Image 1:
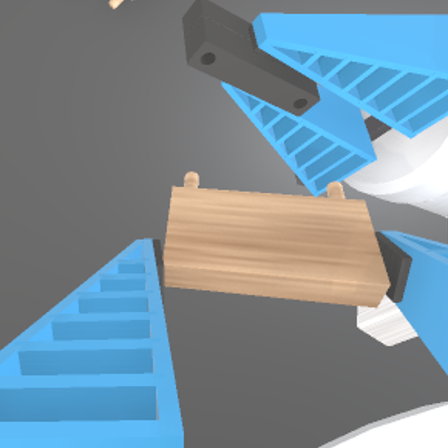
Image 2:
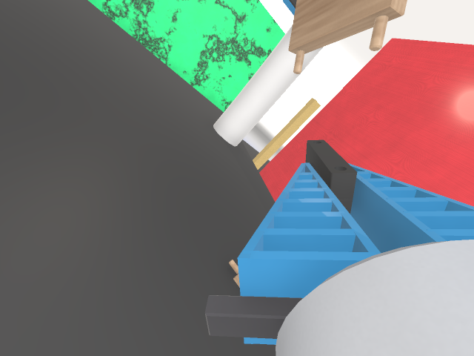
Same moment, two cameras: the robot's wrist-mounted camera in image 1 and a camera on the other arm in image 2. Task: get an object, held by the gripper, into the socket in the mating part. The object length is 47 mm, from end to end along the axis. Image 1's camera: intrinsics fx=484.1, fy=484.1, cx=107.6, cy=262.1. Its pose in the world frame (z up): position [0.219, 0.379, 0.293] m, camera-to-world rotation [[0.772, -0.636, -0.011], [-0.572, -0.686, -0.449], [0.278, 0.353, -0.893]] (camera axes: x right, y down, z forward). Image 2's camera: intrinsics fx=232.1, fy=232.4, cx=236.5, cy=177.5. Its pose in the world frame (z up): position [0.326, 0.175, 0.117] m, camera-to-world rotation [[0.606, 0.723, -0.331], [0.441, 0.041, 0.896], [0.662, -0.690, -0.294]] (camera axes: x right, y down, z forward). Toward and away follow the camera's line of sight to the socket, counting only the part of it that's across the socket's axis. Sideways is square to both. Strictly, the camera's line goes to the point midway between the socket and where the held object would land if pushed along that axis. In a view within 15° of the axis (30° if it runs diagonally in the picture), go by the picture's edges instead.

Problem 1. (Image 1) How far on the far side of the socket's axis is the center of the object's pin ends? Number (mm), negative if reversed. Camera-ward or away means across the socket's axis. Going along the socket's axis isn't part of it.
-1.9

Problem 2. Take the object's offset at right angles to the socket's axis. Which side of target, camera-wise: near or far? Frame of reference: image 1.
Near.

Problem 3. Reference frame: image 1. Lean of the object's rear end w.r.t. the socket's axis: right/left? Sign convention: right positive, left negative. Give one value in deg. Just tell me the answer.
-3

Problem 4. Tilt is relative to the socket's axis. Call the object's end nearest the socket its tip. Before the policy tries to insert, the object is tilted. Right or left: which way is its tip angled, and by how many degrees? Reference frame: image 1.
Right, 3 degrees

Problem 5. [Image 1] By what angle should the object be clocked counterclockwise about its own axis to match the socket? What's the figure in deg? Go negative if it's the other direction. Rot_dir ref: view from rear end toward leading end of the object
-32

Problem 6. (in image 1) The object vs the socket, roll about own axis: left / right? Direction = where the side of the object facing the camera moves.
Left

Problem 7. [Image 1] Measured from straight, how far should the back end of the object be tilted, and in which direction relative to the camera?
20°, away from the camera
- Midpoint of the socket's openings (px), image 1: (256, 82)
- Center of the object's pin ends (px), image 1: (261, 181)
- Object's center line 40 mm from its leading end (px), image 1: (267, 266)
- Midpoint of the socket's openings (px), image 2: (327, 153)
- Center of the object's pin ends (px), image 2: (329, 63)
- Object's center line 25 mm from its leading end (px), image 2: (339, 9)
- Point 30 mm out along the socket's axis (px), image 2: (332, 96)
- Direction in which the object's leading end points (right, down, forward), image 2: [-0.15, 0.98, 0.12]
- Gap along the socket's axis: 45.2 mm
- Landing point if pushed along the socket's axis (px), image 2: (321, 151)
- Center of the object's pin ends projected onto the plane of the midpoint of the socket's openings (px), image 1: (244, 82)

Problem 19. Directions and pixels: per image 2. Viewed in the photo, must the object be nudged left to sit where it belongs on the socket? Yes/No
No

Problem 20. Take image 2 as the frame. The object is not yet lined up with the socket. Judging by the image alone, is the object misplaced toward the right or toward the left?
Toward the left
